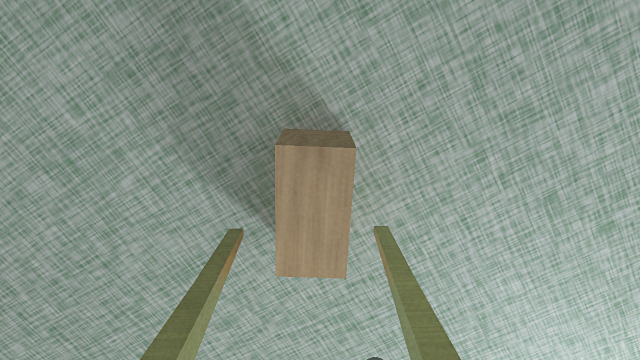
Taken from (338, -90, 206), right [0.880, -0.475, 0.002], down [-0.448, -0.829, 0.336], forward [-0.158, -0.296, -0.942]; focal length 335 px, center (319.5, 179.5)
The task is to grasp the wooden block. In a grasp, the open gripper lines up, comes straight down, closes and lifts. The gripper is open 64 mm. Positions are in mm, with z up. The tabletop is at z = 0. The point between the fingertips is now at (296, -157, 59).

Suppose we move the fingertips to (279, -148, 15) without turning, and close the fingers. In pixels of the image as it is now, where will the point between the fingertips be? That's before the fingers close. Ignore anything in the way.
(279, 195)

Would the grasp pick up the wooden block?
No.
